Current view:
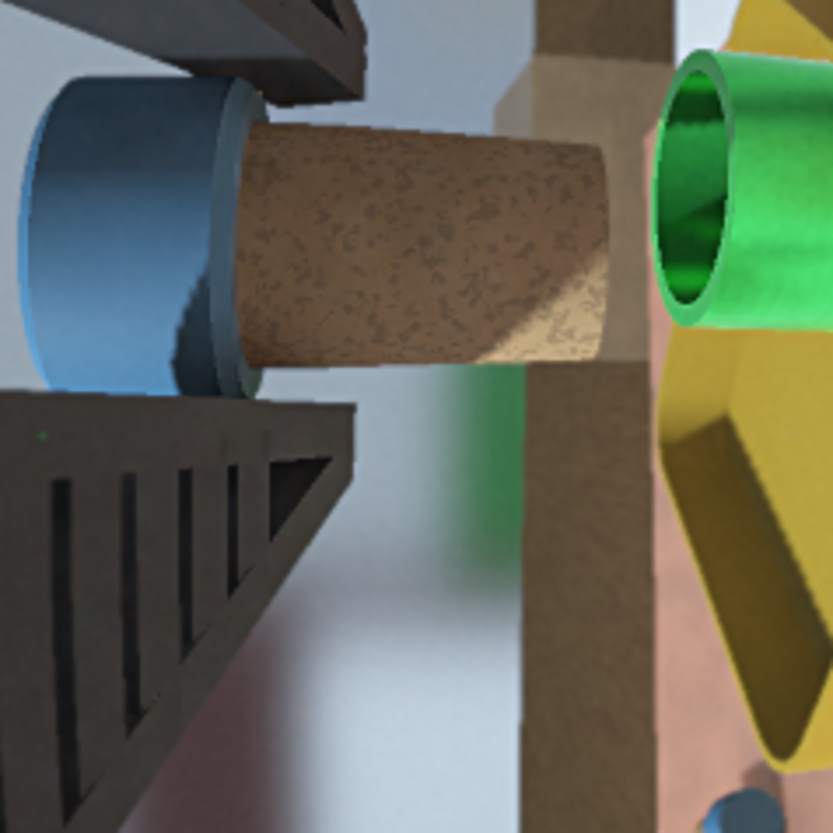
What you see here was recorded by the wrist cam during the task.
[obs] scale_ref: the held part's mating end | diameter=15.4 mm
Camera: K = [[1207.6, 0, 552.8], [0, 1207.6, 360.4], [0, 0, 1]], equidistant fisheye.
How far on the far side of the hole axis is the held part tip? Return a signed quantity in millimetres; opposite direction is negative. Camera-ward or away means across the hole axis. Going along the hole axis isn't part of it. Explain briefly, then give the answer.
Tip at (593, 252), hole at (688, 187)
Gap along the axis ≈ 7.8 mm
Pushed straight in, it lands at (708, 257)
Its miss has a component of 23.3 px towards the camera
Scale that way ≈ 4.61 px/mm
Offset = 23.3 / 4.61 = 5.1 mm
=> -5.1
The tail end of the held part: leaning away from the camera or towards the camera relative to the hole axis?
Away
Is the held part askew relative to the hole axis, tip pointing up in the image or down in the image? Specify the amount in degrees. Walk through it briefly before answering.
Tip at (593, 252)
30 mm back along its center line: (125, 244)
If it were straight, that would be at (115, 238)
The difference has a component of 7.6 px down in the image
At about 15.95 px/mm, that's 7.6 / 15.95 = 0.5 mm
Its tail end leans asin(0.5 / 30) = 1° that way, so its tip points up in the image
=> Up, 1°
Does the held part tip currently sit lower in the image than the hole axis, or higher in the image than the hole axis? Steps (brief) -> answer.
Tip at (593, 252), hole at (688, 187)
Gap along the axis ≈ 7.8 mm
Pushed straight in, it lands at (708, 257)
Its miss has a component of 68.3 px down in the image
Scale that way ≈ 14.87 px/mm
Offset = 68.3 / 14.87 = 4.6 mm
=> Lower
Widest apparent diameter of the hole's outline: 234 px
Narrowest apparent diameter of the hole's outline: 71 px
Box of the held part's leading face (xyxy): [579, 145, 608, 359]
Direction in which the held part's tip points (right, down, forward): [0.99, 0.02, 0.10]
